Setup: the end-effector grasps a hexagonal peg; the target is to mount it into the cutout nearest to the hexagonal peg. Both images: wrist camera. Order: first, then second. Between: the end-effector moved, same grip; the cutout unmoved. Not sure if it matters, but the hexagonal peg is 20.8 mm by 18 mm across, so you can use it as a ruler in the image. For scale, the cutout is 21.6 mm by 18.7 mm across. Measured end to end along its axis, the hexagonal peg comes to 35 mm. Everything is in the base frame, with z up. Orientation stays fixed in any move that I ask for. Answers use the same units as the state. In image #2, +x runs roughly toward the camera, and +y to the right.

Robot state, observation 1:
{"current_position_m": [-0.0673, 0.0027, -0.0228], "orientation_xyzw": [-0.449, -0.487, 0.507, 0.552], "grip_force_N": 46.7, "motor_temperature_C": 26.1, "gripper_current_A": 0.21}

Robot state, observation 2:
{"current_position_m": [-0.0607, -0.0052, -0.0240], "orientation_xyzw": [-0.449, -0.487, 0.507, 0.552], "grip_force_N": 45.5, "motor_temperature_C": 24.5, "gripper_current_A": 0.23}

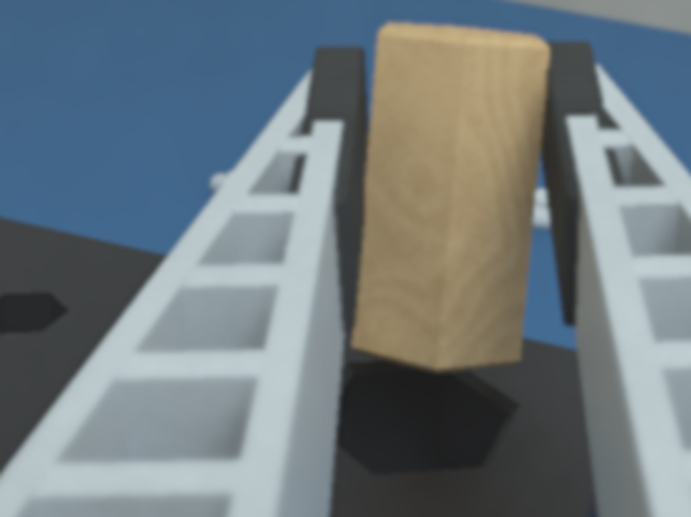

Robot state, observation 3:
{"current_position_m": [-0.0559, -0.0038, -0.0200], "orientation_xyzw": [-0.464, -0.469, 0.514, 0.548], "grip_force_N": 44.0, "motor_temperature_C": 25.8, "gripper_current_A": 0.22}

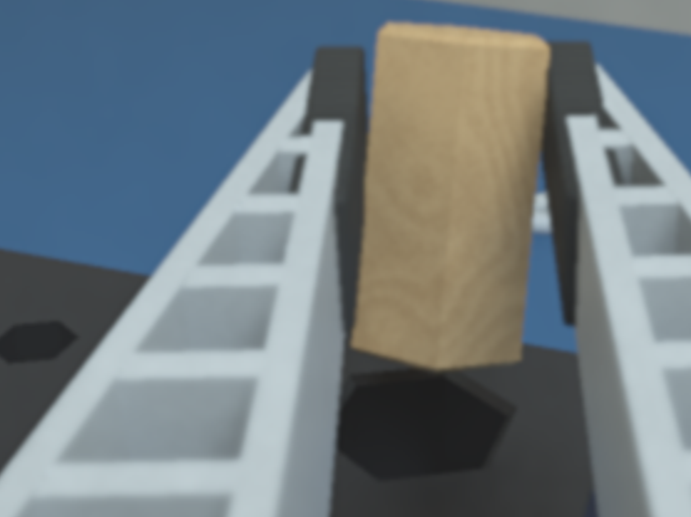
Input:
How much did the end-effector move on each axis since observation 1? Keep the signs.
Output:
[0.0114, -0.0065, 0.0028]
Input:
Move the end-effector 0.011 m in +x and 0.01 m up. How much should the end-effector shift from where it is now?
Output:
[0.0110, 0.0000, 0.0100]
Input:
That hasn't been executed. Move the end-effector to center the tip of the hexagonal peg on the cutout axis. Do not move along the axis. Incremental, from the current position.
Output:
[-0.0002, -0.0021, 0.0000]
